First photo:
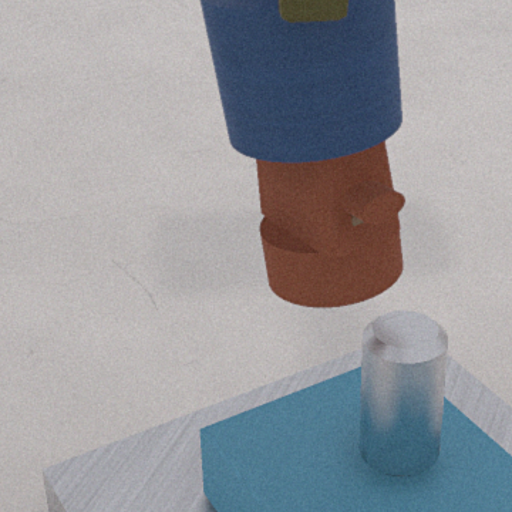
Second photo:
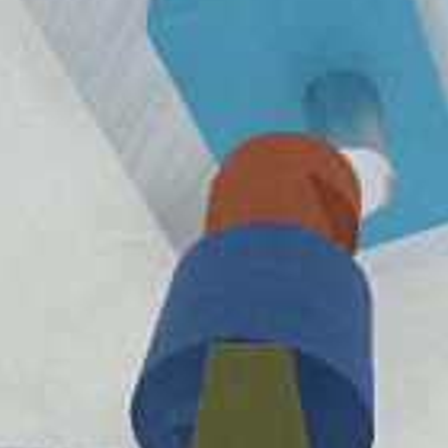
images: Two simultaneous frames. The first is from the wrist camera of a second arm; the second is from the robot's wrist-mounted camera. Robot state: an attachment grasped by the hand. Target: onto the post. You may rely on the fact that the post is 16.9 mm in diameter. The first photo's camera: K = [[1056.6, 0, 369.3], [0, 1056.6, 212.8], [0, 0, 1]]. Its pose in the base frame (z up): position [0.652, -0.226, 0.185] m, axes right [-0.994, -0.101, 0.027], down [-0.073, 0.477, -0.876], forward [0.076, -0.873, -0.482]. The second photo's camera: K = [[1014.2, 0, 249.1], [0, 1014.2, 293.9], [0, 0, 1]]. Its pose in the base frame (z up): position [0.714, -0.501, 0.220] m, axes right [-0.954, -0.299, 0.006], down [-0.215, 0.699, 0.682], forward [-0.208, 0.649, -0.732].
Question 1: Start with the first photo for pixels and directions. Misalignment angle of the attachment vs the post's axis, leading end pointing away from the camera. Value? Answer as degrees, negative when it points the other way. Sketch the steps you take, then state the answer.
If it were straight, the attachment would be seen about 58° from end-on
It's seen about 61° from end-on
Its rear end leans 61 - 58 = 3° away from the camera, so its leading end points towards the camera
Final answer: -3
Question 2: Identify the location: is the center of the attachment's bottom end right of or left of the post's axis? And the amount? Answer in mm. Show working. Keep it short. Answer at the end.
Leading end at (335, 272), post at (405, 328)
Gap along the axis ≈ 10.0 mm
Pushed straight on, it lands at (335, 315)
Its miss has a component of 70.8 px left
Scale that way ≈ 5.08 px/mm
Offset = 70.8 / 5.08 = 13.9 mm
Final answer: left, 13.9 mm
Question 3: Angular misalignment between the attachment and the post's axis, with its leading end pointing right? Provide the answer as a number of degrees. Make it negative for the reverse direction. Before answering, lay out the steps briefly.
Leading end at (335, 272)
30 mm back along its center line: (316, 129)
If it were straight, that would be at (337, 131)
The difference has a component of 21.8 px left
At about 5.53 px/mm, that's 21.8 / 5.53 = 3.9 mm
Its rear end leans asin(3.9 / 30) = 7° that way, so its leading end points right
Final answer: +7
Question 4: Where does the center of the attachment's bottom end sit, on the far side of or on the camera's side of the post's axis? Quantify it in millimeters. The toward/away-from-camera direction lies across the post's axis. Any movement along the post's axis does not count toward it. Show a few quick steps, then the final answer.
The first photo: leading end at (335, 272), post at (405, 328)
The second photo: leading end at (287, 194), post at (351, 190)
Let g be the gap along the axis, d the offset away from the first photo's camera, and s the offset to the right in the first photo
s ≈ -13.9 mm
In the first photo it looks 10.1 mm out along the axis: 0.82 g + 0.57 d + 0.02 s = 10.1
In the second photo it looks -0.9 mm out along the axis: 0.61 g - 0.73 d + 0.3 s = -0.9
Solving: g = 10.0 mm, d = 3.9 mm
Final answer: far side, 3.9 mm
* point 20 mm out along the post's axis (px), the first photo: (410, 240)
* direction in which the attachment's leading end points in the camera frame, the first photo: [0.10, 0.89, 0.45]
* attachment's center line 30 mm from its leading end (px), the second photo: (270, 301)
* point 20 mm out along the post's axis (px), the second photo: (360, 259)
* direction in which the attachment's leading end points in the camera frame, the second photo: [0.11, -0.63, 0.77]
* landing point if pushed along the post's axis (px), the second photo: (285, 161)
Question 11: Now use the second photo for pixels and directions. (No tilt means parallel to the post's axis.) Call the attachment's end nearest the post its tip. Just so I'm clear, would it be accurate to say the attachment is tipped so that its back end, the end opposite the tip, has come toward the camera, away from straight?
Yes
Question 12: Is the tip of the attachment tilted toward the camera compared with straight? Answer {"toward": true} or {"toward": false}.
{"toward": false}
